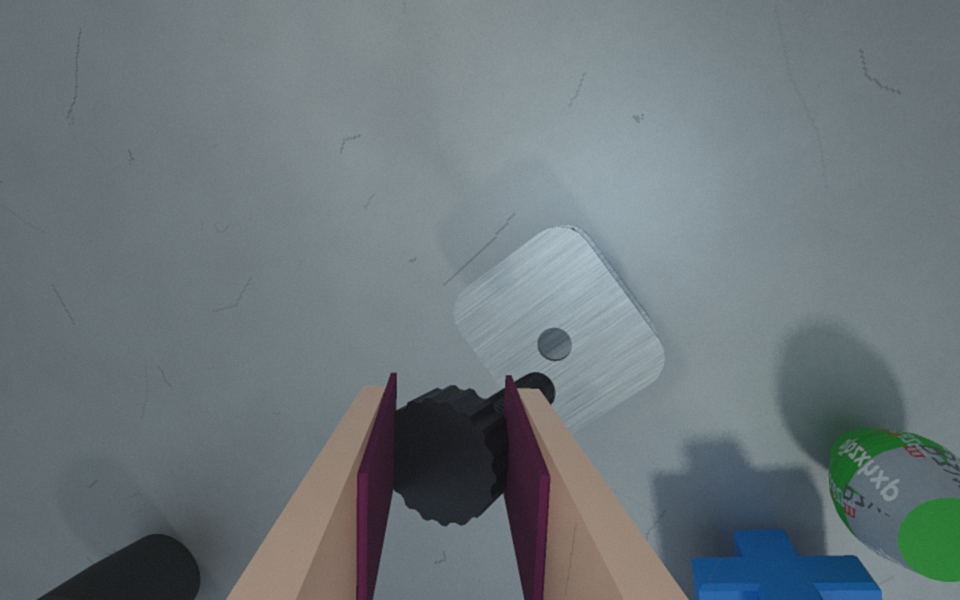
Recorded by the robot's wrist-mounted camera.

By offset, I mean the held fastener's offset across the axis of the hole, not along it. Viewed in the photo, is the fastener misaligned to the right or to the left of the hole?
Left
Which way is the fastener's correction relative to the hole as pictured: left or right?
Right
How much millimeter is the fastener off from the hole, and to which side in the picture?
1 mm to the left
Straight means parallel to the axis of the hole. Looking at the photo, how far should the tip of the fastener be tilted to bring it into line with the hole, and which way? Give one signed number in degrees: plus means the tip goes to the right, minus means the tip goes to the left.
-15.5°
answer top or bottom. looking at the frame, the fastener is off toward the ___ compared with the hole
bottom
